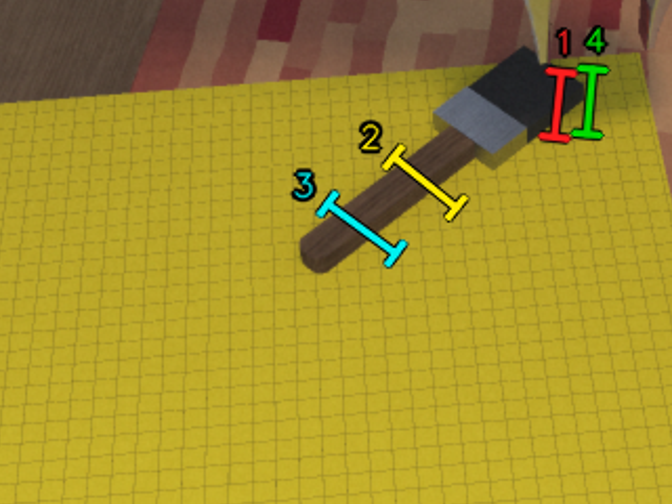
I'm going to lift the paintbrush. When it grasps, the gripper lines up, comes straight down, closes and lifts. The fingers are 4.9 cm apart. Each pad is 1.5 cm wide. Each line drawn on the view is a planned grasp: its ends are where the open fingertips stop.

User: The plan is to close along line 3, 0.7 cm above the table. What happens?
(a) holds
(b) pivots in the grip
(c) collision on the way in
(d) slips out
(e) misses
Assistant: a
